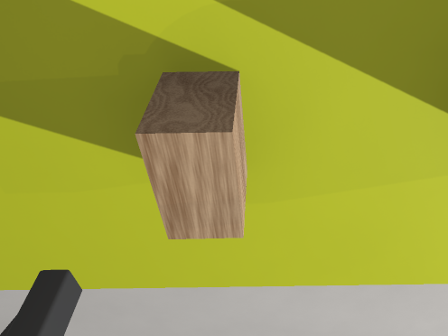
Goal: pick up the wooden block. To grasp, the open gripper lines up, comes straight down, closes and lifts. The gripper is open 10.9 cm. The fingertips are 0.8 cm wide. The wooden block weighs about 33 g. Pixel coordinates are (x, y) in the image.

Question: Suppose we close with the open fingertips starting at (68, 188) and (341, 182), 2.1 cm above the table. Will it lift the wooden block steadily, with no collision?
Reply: Yes.
